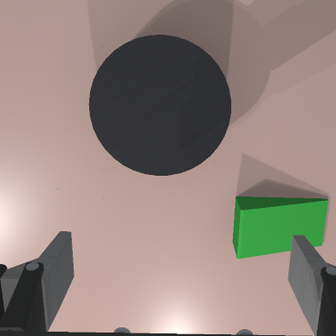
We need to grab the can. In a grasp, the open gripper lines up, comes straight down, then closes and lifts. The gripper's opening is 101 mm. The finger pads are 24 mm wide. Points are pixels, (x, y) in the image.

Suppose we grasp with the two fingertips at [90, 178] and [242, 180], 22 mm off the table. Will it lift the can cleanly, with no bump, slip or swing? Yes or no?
No
